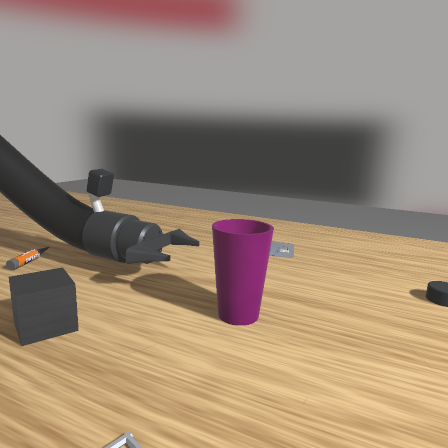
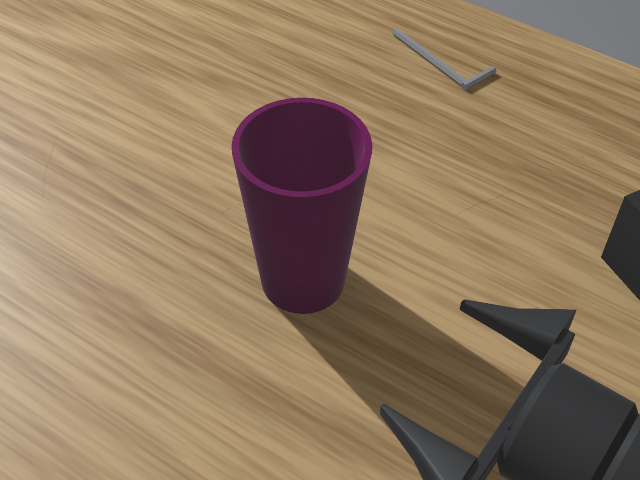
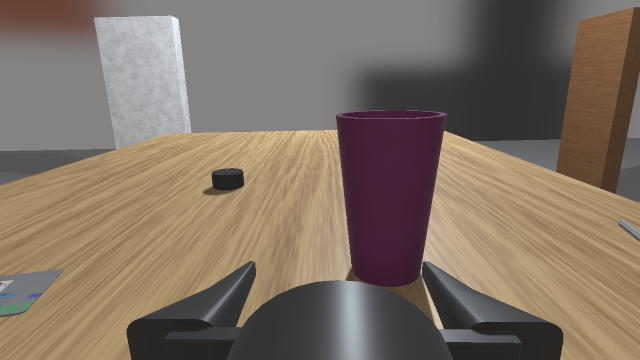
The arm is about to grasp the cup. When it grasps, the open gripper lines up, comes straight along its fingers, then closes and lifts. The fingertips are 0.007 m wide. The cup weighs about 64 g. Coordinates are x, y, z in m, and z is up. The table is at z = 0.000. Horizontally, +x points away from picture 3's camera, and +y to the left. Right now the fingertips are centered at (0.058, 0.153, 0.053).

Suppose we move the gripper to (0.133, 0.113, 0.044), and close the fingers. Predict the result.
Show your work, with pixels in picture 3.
Open fingertips: (341, 220) and (453, 220)
Their height above the table: 0.044 m
Way in: clear.
The fingers overlap it by 0.009 m from their tips.
They only catch its edge, so the first finger pushes it aside.
Answer: A finger catches its edge, and pushes it aside.

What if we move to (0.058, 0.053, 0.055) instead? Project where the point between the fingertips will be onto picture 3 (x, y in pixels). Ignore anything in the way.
(582, 259)

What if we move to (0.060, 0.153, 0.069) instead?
(338, 230)

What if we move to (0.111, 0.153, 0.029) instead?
(333, 259)

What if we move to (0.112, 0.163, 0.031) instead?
(316, 257)
